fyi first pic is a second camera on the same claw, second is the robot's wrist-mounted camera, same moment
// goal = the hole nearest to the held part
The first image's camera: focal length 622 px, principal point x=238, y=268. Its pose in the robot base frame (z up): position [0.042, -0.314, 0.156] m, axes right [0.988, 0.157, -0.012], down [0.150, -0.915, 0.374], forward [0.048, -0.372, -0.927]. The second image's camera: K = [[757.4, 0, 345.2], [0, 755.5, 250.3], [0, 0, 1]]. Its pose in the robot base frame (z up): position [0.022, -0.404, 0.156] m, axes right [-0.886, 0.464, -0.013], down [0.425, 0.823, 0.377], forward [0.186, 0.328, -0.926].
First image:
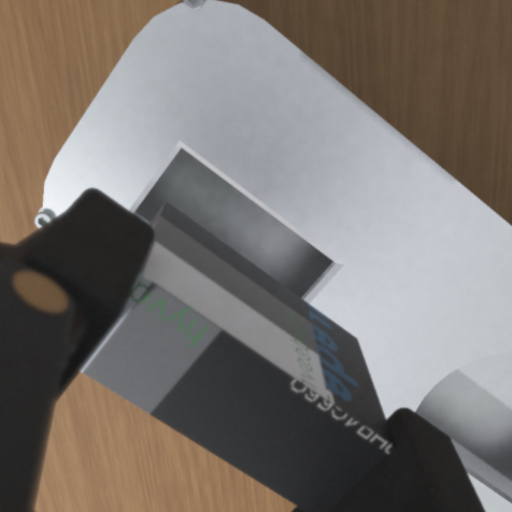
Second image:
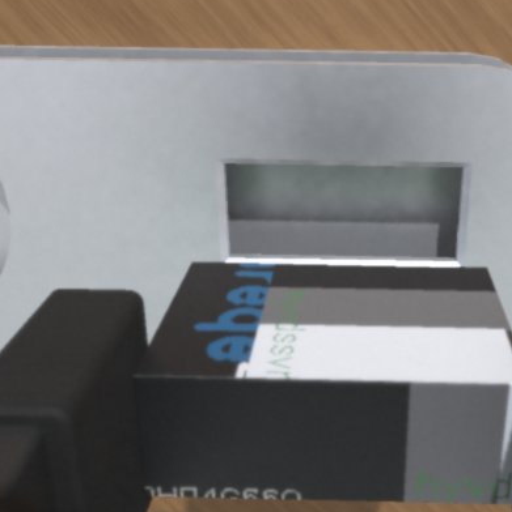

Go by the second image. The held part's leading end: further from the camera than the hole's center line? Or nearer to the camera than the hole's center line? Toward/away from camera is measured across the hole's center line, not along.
Further
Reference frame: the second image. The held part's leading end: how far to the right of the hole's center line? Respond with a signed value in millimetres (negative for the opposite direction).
+0.1
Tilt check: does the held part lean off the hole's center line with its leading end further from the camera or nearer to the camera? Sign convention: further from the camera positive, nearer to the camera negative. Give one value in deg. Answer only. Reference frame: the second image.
0
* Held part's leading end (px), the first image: x=237, y=305
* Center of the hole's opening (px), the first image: x=235, y=240
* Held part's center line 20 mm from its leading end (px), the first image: x=236, y=364
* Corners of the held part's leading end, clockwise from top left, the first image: x=166, y=200, x=357, y=338, x=300, y=397, x=113, y=271
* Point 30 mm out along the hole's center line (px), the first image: x=233, y=293
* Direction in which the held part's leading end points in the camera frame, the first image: [0.01, -0.37, 0.93]
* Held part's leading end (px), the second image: x=338, y=314
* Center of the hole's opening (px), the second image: x=342, y=216
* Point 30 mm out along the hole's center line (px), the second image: x=339, y=280
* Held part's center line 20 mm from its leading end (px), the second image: x=334, y=389
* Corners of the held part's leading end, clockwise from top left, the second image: x=192, y=261, x=487, y=266, x=478, y=364, x=199, y=358
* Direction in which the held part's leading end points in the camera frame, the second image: [0.02, -0.38, 0.92]
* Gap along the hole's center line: 38.1 mm
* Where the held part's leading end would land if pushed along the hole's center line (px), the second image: x=343, y=224
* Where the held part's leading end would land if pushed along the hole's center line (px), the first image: x=240, y=235
